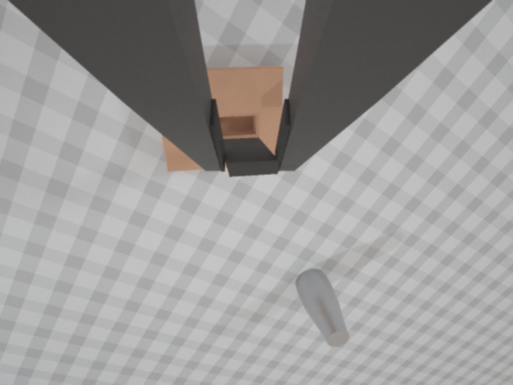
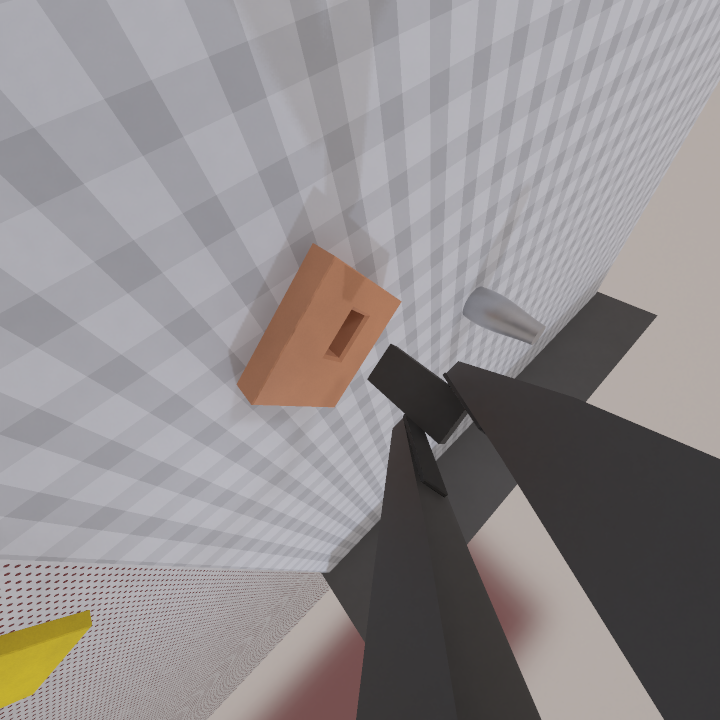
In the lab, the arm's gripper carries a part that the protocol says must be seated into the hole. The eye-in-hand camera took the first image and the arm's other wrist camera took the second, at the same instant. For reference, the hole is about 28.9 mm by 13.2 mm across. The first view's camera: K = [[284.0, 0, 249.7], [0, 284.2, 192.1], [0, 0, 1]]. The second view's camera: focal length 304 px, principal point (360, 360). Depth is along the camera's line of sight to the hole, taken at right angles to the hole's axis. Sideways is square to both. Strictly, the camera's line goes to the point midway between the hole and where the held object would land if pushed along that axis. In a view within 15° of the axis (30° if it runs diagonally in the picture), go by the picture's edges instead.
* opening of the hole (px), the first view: (235, 126)
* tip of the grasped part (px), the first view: (240, 143)
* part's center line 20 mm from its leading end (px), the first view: (245, 152)
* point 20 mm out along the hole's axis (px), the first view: (239, 134)
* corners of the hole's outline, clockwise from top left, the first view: (213, 117), (256, 115), (256, 135), (215, 137)
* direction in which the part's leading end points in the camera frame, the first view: [-0.16, -0.38, 0.91]
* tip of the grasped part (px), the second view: (381, 362)
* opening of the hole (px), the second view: (346, 336)
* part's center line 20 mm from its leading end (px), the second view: (408, 384)
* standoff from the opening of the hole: 25.5 mm
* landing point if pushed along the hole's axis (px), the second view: (351, 338)
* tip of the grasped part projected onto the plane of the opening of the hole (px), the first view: (235, 133)

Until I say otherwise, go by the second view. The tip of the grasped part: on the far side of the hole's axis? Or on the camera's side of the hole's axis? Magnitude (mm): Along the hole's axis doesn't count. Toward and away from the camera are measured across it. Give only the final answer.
4.3 mm to the far side

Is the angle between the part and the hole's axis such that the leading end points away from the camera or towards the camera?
away

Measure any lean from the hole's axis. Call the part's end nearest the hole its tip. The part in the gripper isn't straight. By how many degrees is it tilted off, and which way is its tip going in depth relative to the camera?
3°, tip away from the camera
